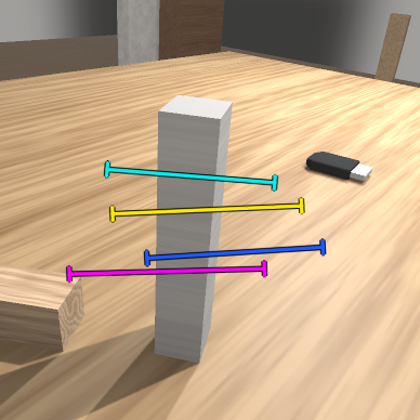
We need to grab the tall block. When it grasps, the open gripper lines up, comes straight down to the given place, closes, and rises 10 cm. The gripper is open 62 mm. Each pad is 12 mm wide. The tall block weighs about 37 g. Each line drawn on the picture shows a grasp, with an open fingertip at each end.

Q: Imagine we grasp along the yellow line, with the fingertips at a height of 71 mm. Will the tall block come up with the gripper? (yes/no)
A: no
